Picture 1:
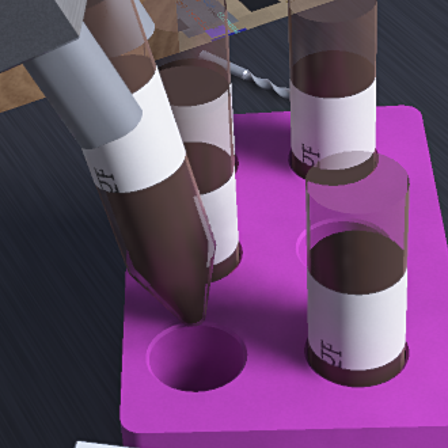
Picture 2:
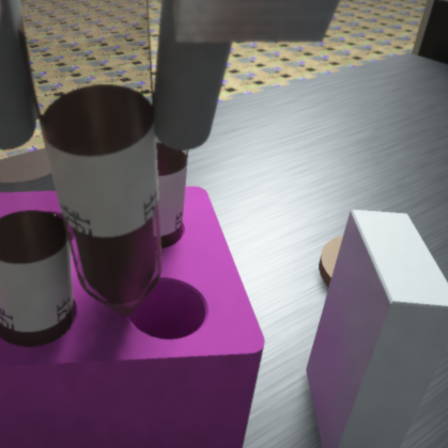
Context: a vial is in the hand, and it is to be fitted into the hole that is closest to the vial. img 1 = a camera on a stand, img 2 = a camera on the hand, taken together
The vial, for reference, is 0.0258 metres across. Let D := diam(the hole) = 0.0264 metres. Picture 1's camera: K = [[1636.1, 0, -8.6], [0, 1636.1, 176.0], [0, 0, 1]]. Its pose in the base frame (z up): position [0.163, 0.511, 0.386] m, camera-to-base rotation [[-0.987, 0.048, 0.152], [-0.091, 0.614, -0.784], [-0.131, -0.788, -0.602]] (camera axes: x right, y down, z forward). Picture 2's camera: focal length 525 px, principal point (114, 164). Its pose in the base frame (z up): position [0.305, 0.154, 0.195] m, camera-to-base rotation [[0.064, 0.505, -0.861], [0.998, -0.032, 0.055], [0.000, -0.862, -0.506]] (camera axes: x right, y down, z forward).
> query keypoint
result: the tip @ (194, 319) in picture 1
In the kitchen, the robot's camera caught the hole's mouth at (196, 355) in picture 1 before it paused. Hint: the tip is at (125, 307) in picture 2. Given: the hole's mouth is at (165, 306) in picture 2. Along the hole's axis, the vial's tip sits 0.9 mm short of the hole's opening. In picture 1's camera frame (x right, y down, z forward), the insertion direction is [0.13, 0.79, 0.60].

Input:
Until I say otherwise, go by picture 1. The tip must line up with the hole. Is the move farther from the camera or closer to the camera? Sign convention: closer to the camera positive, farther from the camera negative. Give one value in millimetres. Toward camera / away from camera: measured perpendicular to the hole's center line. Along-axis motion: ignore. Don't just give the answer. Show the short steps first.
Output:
Picture 1: tip at (194, 319), hole at (196, 355)
Picture 2: tip at (125, 307), hole at (165, 306)
Let g be the gap along the axis, d the offset away from picture 1's camera, and s the offset to the right in picture 1
s ≈ 0.2 mm
In picture 1 it looks 10.2 mm out along the axis: 0.72 g + 0.7 d = 10.2
In picture 2 it looks -13.3 mm across the axis (right is positive): -0.97 d - 0.24 s = -13.3
Solving: g = 0.9 mm, d = 13.7 mm
Final answer: +13.7
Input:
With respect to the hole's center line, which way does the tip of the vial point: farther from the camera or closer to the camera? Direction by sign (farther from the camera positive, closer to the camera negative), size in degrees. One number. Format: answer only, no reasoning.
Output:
-7
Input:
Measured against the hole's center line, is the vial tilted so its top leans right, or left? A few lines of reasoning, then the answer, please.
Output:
Tip at (194, 319)
50 mm back along its center line: (142, 175)
If it were straight, that would be at (183, 181)
The difference has a component of 40.6 px left
At about 3.75 px/mm, that's 40.6 / 3.75 = 10.8 mm
Its top leans asin(10.8 / 50) = 12° that way, so its tip points right
Final answer: left
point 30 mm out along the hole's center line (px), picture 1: (190, 274)
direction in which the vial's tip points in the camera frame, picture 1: [0.34, 0.82, 0.47]
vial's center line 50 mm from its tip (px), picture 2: (110, 207)
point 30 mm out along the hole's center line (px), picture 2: (170, 235)
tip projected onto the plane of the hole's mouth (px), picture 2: (125, 309)
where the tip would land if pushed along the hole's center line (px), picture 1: (194, 322)
